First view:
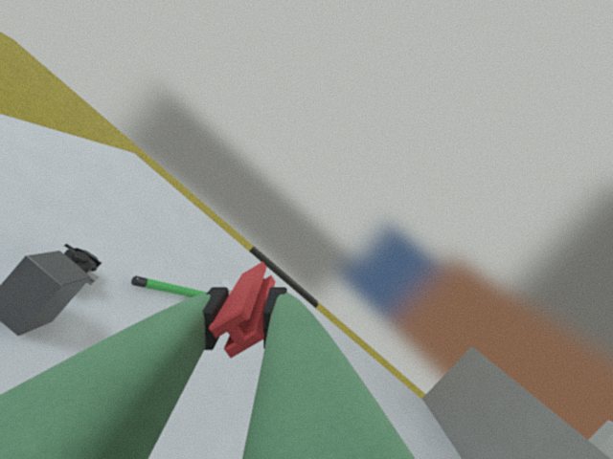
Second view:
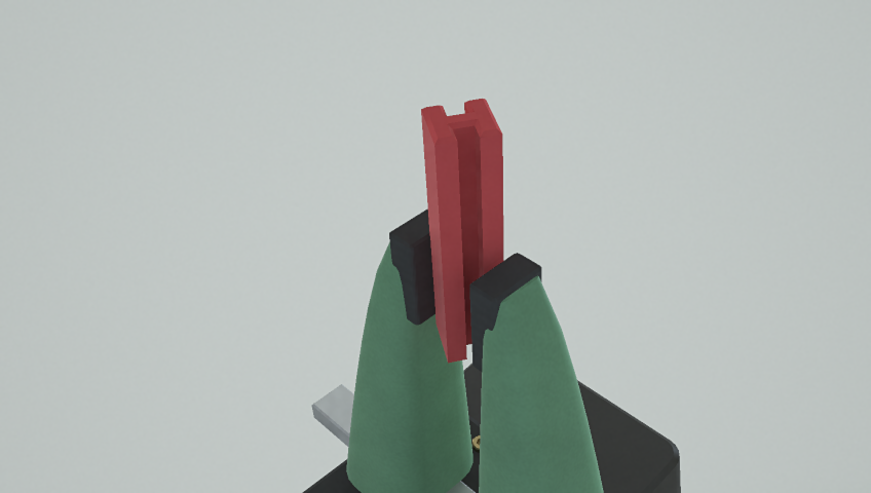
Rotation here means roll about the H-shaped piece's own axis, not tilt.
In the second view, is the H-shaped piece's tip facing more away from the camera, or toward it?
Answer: toward
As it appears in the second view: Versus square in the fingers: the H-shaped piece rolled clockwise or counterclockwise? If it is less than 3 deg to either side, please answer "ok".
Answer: clockwise
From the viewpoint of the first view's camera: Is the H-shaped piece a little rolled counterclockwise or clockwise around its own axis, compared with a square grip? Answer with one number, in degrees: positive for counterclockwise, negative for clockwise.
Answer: 31.8
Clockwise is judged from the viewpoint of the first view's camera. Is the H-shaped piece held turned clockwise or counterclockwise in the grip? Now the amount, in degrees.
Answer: counterclockwise, 31.8 deg
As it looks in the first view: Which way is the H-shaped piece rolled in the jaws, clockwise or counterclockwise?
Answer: counterclockwise
